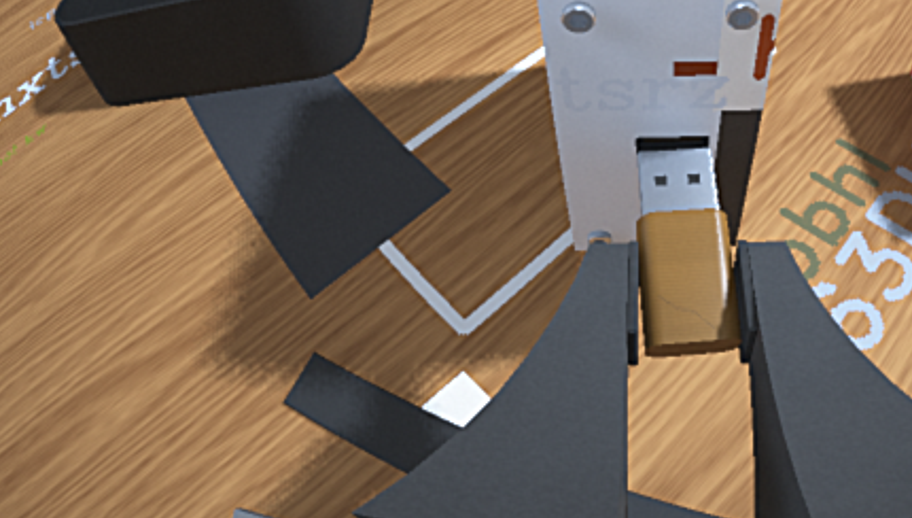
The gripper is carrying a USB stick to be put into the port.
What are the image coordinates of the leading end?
(673, 155)
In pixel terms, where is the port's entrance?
(672, 145)
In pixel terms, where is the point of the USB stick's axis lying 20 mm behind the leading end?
(685, 269)
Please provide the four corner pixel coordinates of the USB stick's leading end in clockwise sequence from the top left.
(637, 151), (710, 146), (708, 160), (637, 164)
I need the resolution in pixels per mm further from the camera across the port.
3.8
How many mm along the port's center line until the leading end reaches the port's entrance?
2.2 mm
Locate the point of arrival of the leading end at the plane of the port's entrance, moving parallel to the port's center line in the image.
(672, 145)
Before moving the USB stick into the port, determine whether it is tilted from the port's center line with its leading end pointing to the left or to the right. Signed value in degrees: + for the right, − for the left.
-1.4
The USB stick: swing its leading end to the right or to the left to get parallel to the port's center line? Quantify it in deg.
1.4° right
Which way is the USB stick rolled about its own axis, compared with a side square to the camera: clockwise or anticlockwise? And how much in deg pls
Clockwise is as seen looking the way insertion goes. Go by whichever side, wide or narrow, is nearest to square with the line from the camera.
5.4° clockwise
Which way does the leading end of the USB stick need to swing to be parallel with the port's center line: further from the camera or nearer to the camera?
Further
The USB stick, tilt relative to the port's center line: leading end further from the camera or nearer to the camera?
Nearer
